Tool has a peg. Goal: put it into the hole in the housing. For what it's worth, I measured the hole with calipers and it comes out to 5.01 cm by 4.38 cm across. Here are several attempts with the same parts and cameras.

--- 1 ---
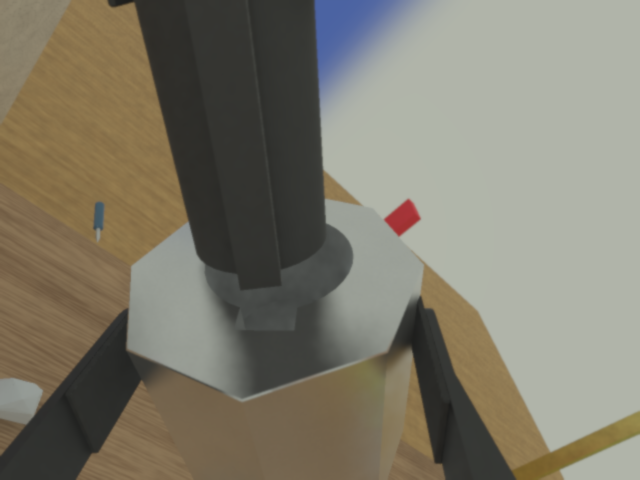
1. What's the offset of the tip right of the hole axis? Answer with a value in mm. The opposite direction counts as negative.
-4.2

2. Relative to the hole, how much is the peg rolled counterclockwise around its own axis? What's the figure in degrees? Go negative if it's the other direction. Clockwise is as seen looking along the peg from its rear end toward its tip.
10

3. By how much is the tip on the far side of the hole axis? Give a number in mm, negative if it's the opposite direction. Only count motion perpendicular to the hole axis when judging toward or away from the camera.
6.1

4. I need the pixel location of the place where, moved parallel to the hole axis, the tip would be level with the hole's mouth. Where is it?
x=263, y=246

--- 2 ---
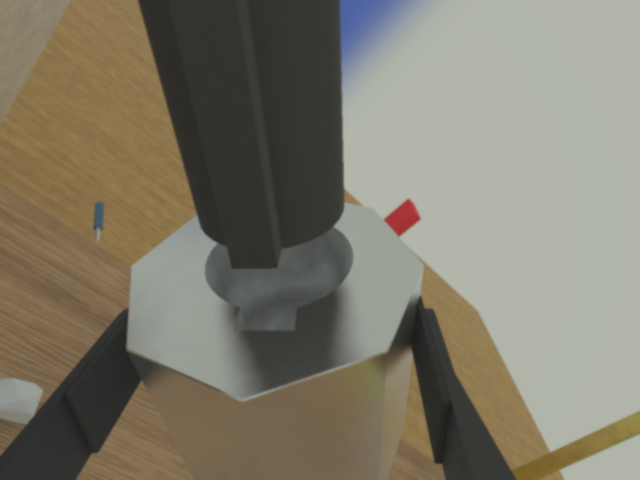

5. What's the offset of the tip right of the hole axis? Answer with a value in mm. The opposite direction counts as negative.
0.0

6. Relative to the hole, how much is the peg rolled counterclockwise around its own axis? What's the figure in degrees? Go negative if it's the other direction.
0

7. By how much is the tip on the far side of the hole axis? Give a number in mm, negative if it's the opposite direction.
0.0

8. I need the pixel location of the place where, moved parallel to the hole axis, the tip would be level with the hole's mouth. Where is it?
x=279, y=256

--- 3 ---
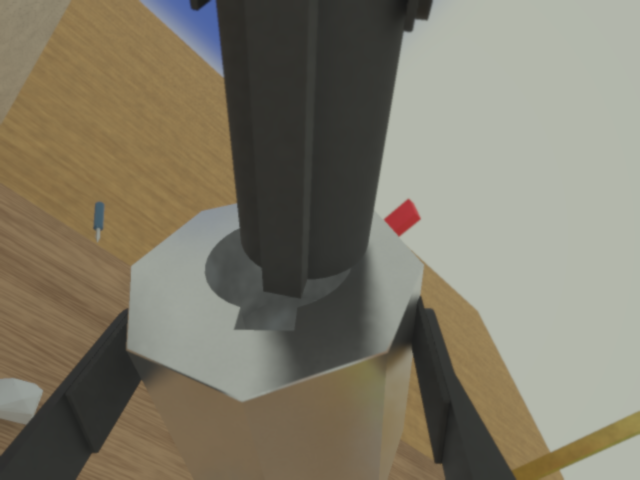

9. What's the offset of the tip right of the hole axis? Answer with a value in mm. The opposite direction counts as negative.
8.5

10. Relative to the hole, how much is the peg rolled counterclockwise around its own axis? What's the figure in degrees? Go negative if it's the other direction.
-9

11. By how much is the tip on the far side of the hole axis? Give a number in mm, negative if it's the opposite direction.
6.7

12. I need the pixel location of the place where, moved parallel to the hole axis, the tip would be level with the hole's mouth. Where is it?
x=305, y=240

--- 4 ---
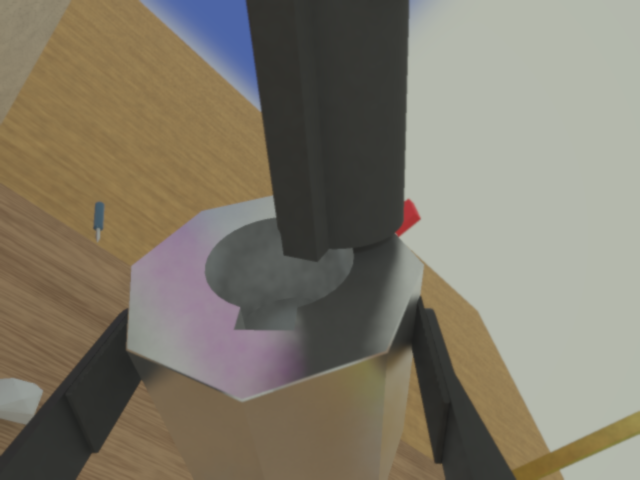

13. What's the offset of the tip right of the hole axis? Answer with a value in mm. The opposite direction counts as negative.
19.2

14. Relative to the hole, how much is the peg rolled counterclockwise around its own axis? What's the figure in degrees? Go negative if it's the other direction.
-22

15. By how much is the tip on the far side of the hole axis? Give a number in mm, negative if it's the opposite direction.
10.4

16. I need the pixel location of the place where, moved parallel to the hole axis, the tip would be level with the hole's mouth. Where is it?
x=340, y=231
